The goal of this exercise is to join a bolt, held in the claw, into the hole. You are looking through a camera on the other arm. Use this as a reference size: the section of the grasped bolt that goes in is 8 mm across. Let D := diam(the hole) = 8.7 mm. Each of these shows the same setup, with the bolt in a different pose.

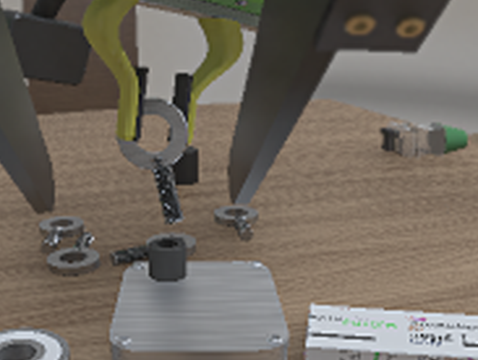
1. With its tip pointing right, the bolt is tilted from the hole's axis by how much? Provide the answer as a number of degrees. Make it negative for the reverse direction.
+13
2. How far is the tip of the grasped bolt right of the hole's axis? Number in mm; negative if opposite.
+3
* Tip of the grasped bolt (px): (174, 221)

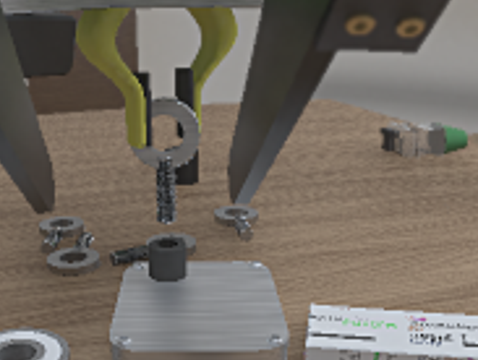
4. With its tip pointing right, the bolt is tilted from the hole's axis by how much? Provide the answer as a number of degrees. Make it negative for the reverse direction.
0
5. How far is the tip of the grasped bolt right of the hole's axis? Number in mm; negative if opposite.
0
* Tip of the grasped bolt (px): (166, 220)

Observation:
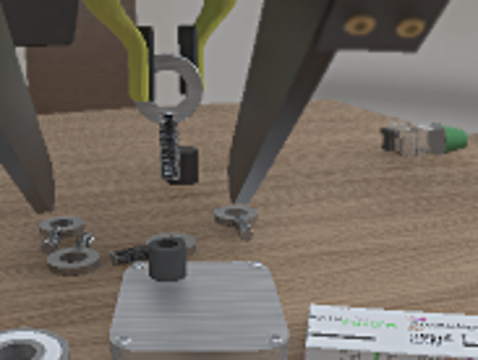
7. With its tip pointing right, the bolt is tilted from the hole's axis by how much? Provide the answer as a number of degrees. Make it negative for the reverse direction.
0
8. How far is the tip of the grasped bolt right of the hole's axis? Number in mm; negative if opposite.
+2
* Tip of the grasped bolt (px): (170, 177)

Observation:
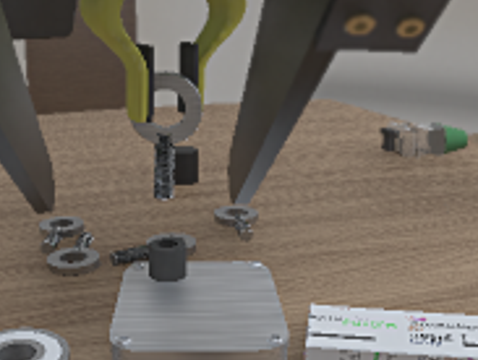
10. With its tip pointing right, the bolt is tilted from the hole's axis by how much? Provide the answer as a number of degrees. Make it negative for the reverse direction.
-3
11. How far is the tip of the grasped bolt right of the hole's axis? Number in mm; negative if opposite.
-1
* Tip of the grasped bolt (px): (163, 196)

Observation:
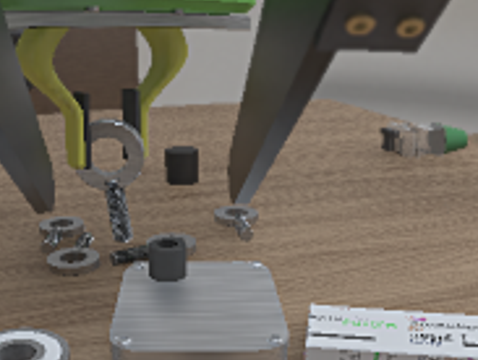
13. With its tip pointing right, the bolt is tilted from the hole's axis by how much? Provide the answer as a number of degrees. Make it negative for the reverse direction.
+6
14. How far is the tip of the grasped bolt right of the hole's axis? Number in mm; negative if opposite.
-17
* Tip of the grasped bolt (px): (123, 238)
